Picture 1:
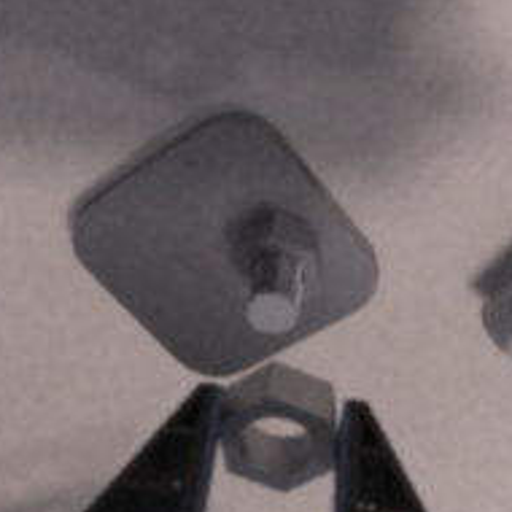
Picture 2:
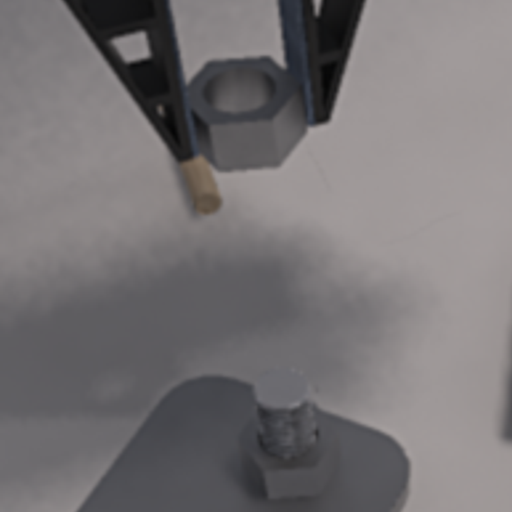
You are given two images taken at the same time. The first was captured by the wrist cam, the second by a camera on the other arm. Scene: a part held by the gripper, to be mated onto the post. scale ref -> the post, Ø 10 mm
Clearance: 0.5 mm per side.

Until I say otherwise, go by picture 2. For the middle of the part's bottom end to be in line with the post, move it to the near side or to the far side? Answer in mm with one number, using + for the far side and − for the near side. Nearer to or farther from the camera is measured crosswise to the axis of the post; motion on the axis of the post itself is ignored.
-15
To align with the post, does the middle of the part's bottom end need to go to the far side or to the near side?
Near side
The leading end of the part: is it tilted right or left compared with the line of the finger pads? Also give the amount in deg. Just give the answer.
1 deg right
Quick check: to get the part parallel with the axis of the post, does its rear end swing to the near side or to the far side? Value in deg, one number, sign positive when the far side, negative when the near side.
-2
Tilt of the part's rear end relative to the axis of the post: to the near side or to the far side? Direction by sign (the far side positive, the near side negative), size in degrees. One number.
2
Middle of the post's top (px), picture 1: [271, 314]
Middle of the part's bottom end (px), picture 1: [282, 408]
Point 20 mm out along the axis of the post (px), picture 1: [262, 384]
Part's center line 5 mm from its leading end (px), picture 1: [279, 430]
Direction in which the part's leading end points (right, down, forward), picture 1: [0.14, -0.62, 0.77]
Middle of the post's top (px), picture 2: [281, 387]
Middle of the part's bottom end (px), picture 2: [248, 138]
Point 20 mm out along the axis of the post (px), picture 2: [269, 303]
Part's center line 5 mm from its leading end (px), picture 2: [243, 110]
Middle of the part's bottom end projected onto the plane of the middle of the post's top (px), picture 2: [274, 326]
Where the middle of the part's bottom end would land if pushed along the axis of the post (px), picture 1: [299, 254]
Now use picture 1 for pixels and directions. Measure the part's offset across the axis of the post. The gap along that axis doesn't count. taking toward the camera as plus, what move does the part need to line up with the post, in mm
-14 mm
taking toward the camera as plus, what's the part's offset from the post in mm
+14 mm
